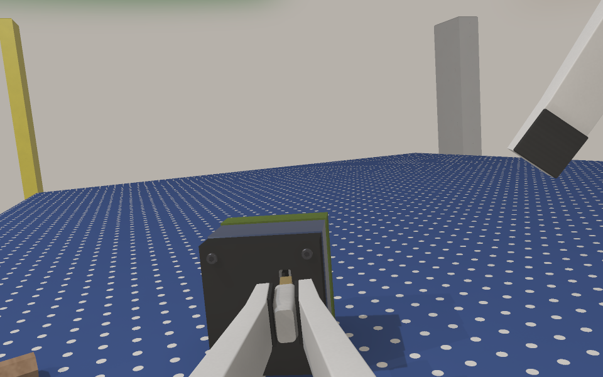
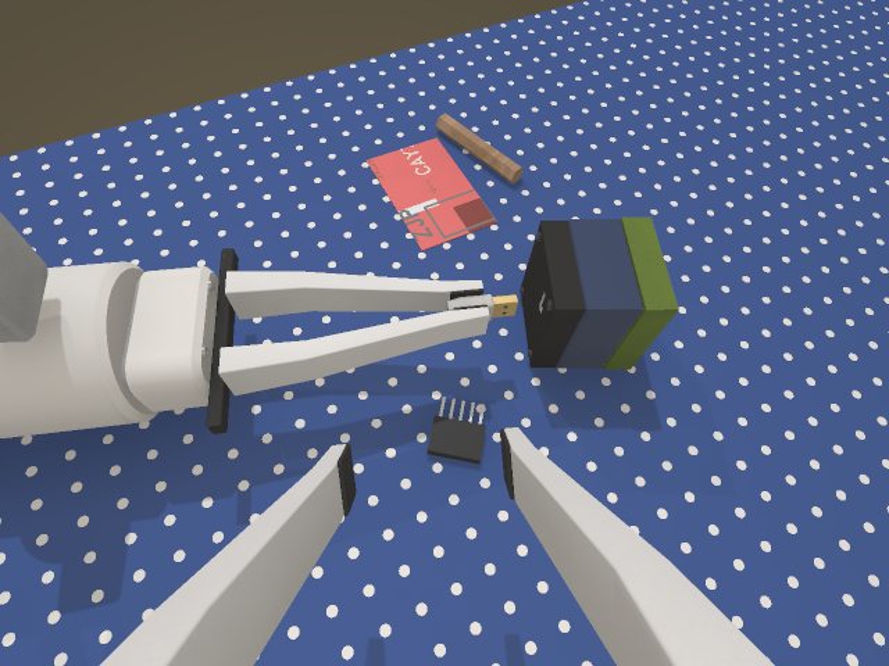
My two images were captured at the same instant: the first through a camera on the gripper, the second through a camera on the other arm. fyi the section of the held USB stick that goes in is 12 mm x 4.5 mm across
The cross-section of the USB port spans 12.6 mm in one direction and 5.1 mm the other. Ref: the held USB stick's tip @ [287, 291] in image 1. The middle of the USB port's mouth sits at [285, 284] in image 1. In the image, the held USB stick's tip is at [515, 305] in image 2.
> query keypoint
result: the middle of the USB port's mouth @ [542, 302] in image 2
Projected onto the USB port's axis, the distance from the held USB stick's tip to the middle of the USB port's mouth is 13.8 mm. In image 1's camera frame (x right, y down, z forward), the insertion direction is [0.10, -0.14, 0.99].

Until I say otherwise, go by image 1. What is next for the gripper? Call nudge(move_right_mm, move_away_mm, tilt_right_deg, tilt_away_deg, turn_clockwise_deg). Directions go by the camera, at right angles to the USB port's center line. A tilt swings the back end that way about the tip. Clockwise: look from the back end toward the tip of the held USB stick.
nudge(-1.6, 2.8, -6, 2, 1)

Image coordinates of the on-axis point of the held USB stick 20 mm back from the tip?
[286, 310]

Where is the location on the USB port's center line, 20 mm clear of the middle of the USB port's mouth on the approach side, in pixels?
[279, 301]

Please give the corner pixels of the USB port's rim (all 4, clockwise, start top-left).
[278, 270], [290, 269], [292, 298], [281, 298]

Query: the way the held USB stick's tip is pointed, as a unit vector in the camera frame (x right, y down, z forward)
[-0.01, -0.13, 0.99]

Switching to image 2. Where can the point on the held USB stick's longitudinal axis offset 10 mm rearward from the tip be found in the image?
[495, 307]

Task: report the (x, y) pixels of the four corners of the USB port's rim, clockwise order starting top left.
[544, 291], [545, 299], [540, 313], [539, 305]

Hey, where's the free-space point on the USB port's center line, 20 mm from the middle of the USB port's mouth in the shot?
[501, 302]

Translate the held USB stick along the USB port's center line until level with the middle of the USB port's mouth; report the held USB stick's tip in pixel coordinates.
[544, 304]

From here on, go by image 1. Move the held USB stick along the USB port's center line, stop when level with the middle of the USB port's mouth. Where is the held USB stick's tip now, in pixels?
[291, 279]

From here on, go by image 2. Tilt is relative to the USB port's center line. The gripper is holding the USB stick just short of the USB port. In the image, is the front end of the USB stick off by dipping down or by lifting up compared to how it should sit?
up

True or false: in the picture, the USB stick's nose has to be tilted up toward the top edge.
False
